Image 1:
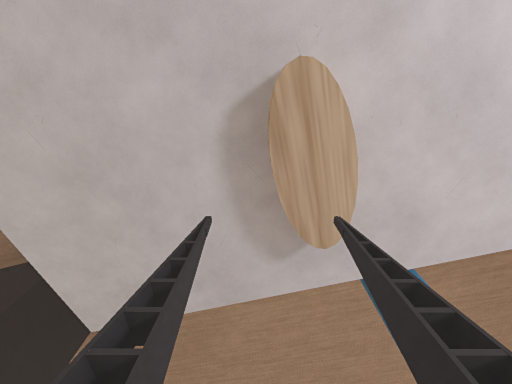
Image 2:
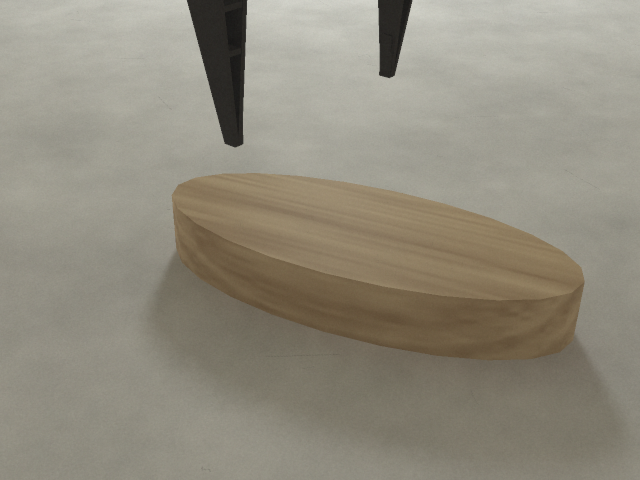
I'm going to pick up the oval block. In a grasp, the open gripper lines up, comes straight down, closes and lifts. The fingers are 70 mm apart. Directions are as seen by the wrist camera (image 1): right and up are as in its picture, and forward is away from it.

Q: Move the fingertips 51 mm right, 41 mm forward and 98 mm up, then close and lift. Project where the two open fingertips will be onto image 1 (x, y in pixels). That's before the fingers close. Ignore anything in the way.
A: (290, 84) and (381, 84)

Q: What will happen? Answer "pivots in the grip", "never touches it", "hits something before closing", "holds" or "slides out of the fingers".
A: hits something before closing

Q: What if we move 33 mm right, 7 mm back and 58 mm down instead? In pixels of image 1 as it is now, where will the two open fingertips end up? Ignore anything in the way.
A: (270, 326) and (398, 326)

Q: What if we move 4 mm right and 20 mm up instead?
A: (218, 183) and (340, 184)

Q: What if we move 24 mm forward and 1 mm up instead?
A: (218, 213) and (321, 214)

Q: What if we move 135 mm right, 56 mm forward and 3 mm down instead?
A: (388, 214) and (472, 214)

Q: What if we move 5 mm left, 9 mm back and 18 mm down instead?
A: (199, 255) and (331, 256)

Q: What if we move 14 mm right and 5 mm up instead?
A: (236, 210) and (358, 210)

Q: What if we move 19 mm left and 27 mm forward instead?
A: (192, 214) and (292, 214)

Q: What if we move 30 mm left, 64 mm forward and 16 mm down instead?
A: (191, 227) and (272, 228)
